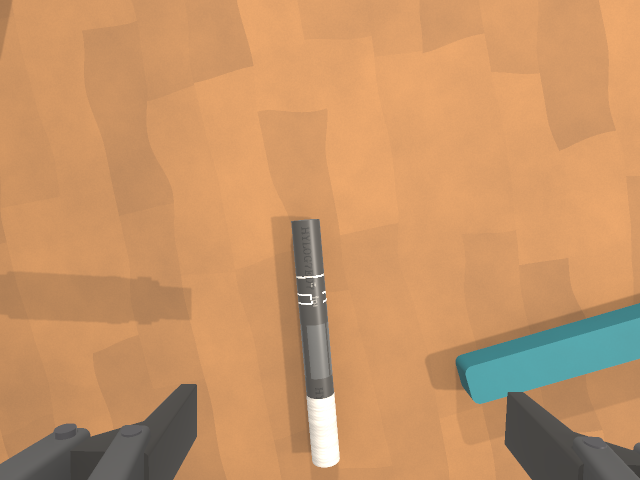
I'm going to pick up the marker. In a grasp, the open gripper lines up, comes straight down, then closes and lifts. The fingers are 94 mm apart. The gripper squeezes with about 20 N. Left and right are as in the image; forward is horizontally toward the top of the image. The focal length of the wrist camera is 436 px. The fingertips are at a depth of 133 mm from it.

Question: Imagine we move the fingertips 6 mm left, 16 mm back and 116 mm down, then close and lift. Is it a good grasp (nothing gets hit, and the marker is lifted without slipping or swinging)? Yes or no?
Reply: Yes
